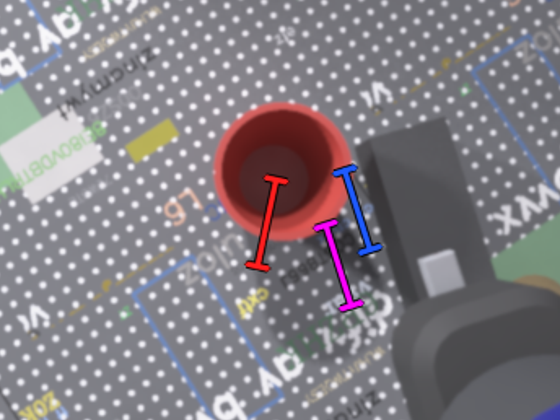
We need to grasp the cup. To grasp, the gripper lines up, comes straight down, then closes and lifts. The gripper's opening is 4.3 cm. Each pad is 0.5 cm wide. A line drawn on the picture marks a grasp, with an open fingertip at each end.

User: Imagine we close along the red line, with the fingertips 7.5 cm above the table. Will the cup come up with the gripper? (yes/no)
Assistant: yes
